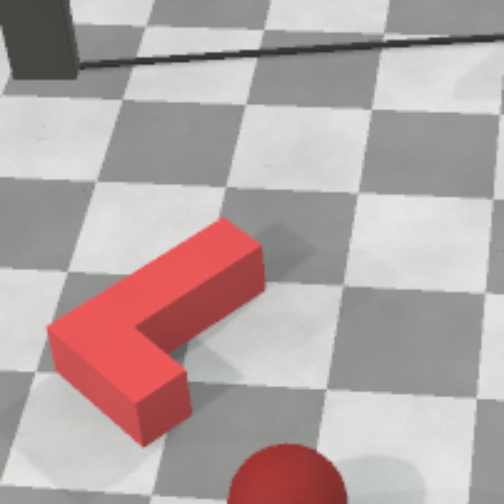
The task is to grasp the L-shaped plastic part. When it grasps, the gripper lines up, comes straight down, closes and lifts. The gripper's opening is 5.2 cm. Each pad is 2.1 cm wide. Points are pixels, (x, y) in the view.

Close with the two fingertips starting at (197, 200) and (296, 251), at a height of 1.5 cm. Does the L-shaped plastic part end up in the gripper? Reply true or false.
false
